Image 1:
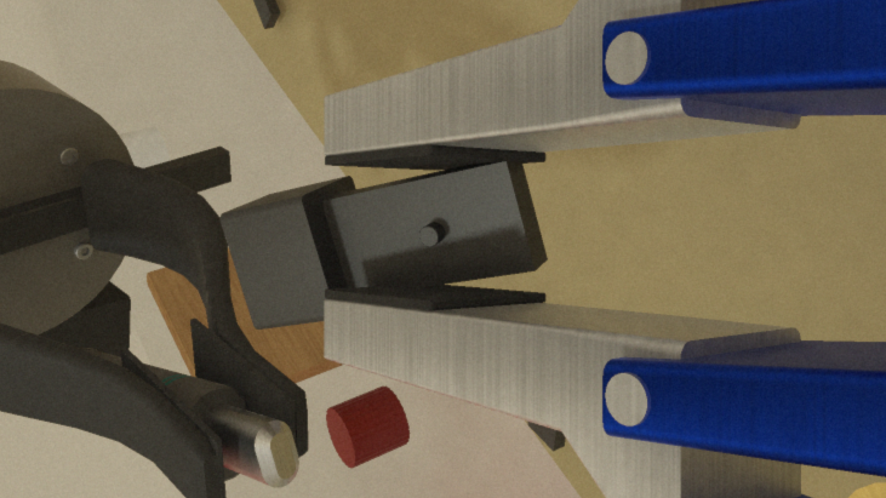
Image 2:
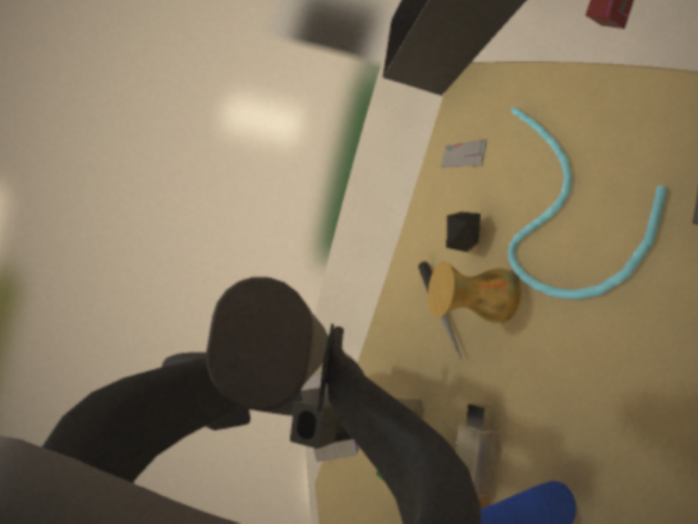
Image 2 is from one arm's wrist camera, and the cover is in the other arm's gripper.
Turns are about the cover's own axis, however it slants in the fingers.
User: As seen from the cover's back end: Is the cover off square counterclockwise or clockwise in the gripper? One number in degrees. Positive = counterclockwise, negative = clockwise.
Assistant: 15.6
